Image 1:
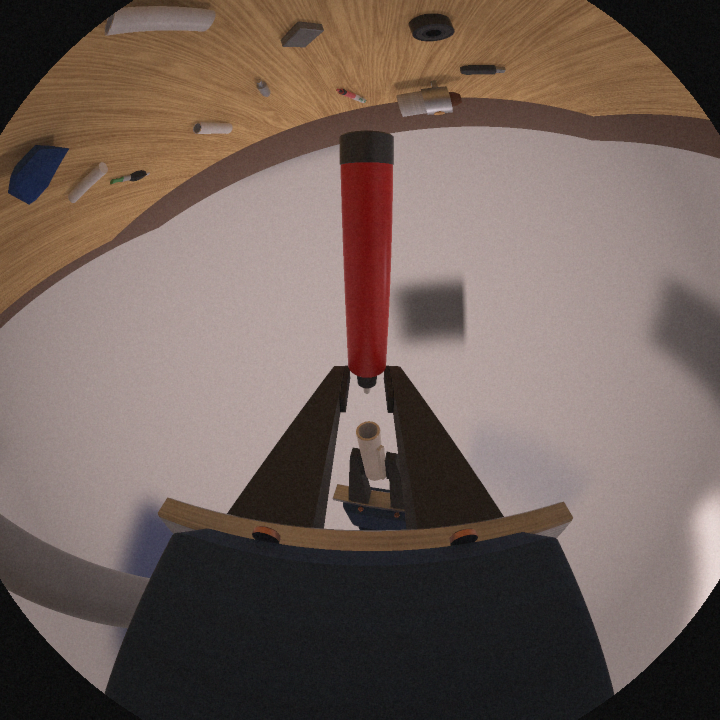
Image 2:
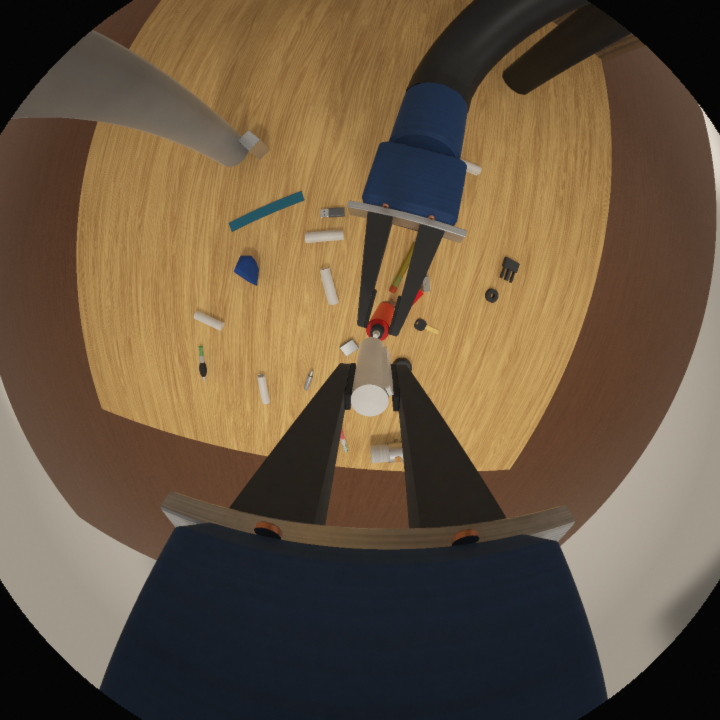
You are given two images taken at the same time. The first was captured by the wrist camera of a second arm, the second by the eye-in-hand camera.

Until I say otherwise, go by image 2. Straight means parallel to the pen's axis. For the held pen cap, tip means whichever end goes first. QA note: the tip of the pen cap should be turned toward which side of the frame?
Right
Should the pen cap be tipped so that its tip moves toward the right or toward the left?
Its tip should move toward the right.
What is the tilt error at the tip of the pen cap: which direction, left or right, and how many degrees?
Left, 6°
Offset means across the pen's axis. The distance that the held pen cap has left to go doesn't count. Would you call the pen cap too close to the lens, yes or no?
Yes
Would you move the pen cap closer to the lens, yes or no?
No
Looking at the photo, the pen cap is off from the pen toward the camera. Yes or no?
Yes
